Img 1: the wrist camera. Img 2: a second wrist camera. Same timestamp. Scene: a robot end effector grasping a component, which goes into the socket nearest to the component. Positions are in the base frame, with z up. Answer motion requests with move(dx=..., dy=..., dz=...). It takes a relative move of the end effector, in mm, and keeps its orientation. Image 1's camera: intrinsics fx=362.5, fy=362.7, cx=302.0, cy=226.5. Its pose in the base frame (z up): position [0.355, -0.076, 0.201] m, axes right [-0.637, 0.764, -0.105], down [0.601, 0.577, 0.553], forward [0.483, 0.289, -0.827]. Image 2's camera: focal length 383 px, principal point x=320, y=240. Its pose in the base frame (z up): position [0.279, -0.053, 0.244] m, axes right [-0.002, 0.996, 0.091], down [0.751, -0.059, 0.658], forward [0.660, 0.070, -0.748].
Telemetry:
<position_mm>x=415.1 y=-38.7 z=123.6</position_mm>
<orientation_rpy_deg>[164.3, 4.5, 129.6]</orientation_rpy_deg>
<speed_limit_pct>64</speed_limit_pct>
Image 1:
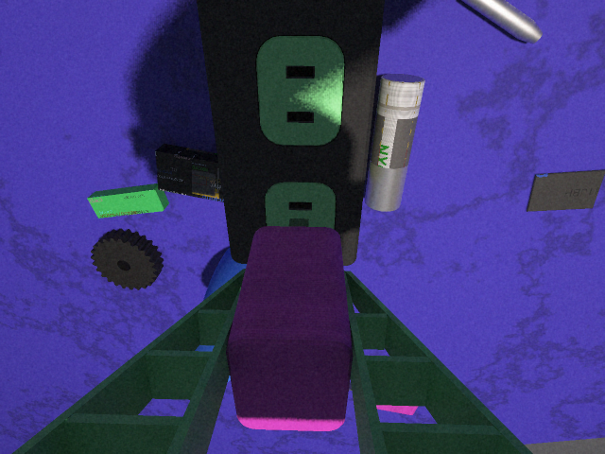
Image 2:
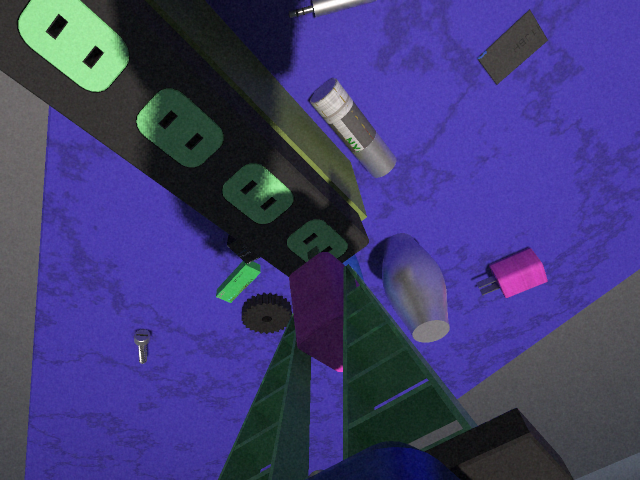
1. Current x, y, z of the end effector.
x=415.1 y=-38.7 z=123.6
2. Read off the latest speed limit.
64%
